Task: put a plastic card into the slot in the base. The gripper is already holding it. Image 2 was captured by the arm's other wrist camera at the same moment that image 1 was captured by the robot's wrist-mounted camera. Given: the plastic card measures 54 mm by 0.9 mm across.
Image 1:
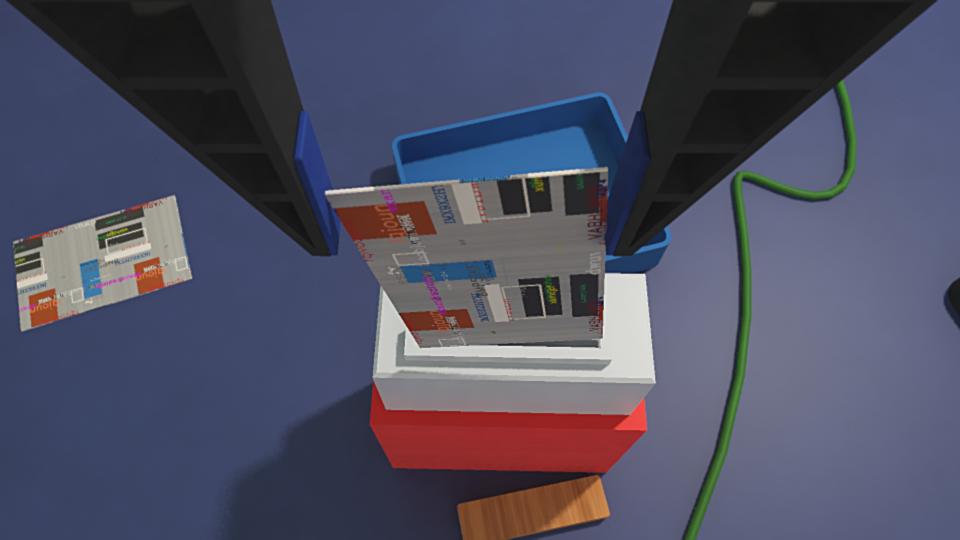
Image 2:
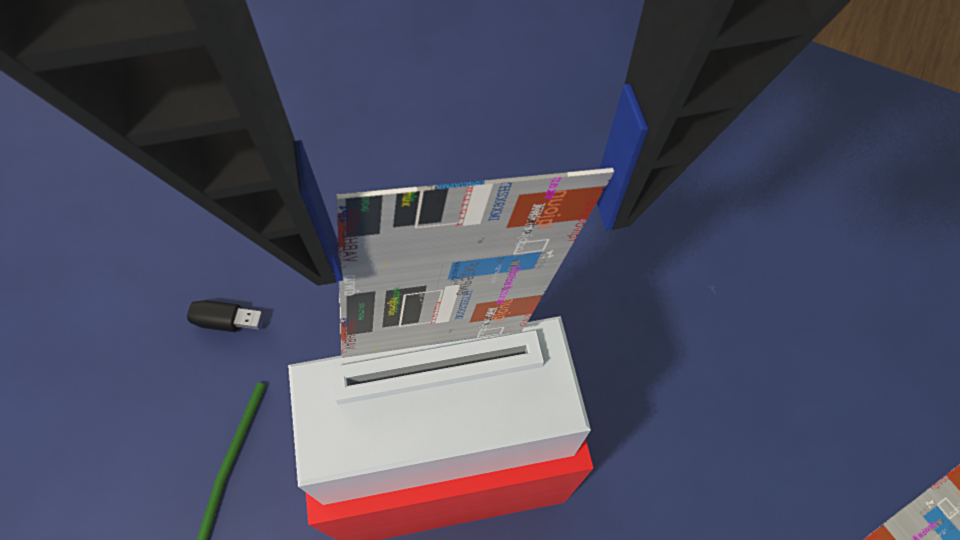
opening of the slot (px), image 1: (508, 341)
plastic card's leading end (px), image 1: (509, 342)
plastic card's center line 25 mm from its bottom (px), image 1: (499, 308)
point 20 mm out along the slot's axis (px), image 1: (511, 316)
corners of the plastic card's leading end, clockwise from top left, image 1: (424, 345), (597, 336), (597, 339), (424, 348)
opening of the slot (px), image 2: (437, 364)
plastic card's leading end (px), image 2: (434, 343)
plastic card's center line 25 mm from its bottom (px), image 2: (443, 309)
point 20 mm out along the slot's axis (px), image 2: (434, 342)
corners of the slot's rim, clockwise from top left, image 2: (345, 377), (526, 344), (528, 352), (346, 385)
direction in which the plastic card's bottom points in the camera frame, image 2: [-0.15, 0.45, 0.88]
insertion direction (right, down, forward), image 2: [0.00, 0.44, 0.90]
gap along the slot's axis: 9.1 mm
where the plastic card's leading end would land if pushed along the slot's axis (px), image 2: (435, 353)
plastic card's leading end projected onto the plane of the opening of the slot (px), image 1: (508, 352)
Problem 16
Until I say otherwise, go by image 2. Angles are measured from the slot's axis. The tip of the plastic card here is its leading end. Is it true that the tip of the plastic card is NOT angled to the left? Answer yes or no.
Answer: no
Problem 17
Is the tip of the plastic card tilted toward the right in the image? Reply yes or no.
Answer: no
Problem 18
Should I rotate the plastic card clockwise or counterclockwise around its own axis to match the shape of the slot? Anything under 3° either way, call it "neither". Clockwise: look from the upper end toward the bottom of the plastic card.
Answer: neither
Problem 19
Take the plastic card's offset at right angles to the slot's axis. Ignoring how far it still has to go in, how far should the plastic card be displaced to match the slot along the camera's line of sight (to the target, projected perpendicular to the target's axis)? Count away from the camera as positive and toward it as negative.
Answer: -3.7 mm
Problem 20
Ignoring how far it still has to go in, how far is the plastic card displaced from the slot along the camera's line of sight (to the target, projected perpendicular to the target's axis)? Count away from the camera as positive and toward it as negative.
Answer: +3.7 mm
